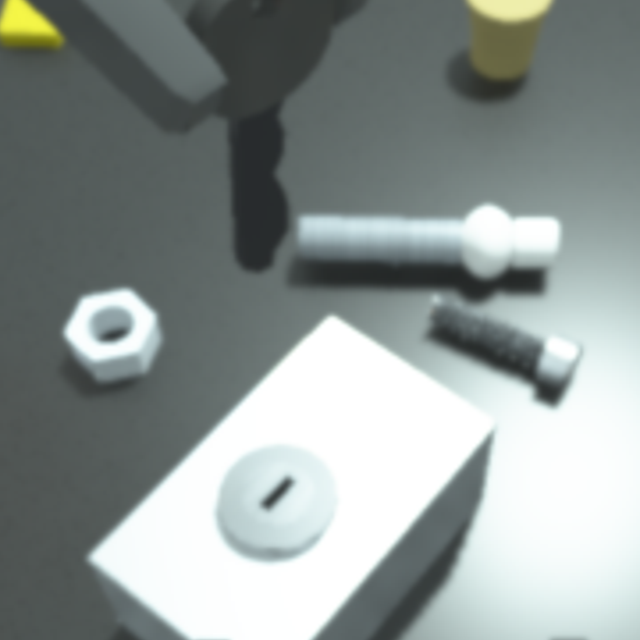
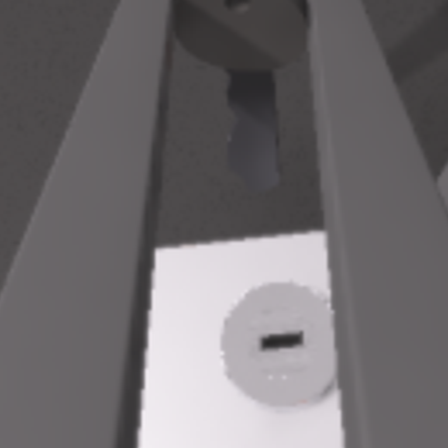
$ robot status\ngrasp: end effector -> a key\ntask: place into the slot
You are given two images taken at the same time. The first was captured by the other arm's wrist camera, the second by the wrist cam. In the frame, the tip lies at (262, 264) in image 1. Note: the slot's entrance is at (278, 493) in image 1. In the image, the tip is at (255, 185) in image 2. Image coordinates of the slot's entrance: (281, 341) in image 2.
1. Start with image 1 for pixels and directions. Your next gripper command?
Swing the key's top 4° to the left and 3° further from the camera, pivoting on its tip. Twist it 13° anticlockwise, as seen from its top. Move the key 3 mm to the left and 3 mm nearer to the camera. Then push it straight in.
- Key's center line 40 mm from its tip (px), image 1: (259, 60)
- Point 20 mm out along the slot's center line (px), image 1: (269, 443)
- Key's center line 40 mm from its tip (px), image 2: (242, 34)
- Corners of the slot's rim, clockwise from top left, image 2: (259, 336), (302, 331), (304, 346), (260, 350)
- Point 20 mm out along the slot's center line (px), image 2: (281, 300)
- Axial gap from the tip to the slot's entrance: 67 mm
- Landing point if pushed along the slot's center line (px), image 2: (260, 343)
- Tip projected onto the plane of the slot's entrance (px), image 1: (292, 478)
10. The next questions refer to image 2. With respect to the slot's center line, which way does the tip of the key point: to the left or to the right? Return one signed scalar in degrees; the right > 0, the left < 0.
2
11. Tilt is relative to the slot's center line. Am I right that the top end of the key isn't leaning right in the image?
Yes
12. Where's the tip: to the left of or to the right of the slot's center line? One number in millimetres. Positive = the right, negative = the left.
-4
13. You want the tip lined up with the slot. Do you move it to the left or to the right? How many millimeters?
Right, 4 mm
